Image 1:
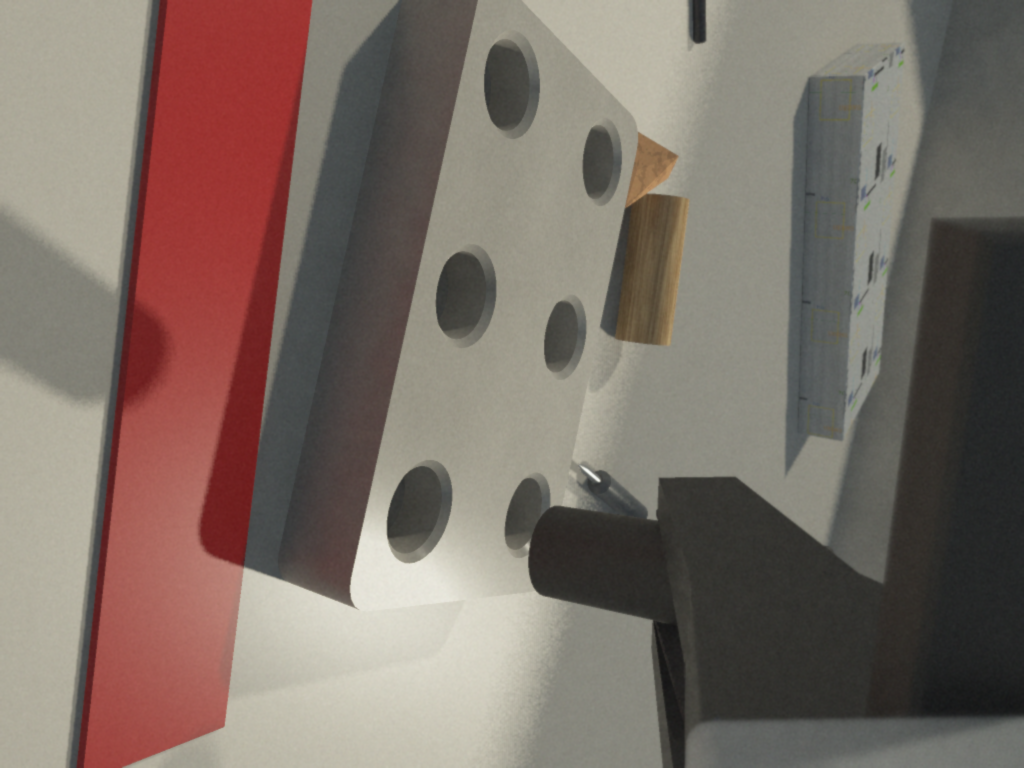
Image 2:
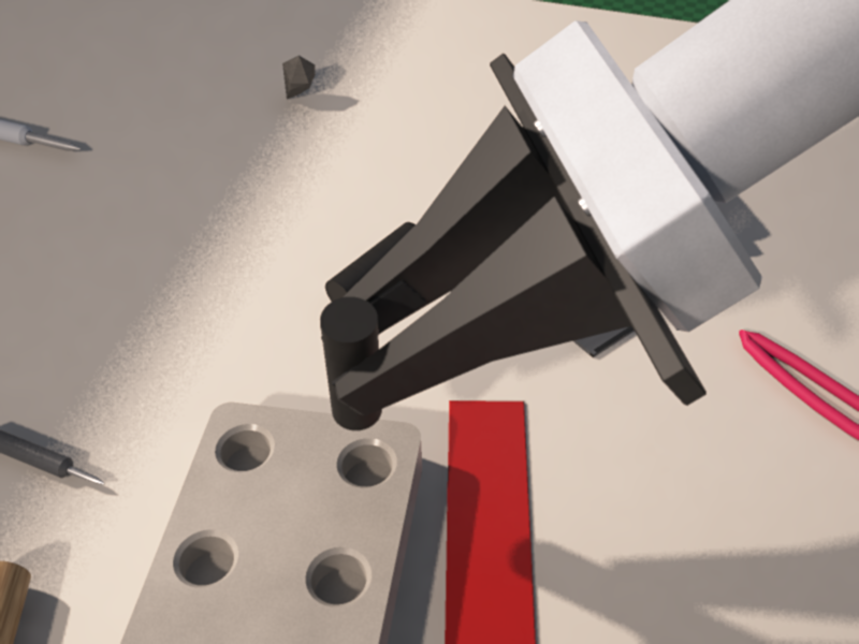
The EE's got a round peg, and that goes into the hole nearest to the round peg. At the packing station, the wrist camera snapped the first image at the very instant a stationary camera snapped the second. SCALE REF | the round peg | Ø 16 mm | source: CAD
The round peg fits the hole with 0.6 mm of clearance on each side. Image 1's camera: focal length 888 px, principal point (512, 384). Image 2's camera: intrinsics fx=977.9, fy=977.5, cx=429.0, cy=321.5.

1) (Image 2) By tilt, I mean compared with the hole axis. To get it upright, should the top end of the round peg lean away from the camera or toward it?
away
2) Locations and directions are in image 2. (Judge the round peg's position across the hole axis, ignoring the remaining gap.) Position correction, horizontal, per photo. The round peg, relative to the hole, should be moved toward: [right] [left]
Right
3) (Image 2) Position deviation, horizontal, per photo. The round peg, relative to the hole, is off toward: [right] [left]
Left
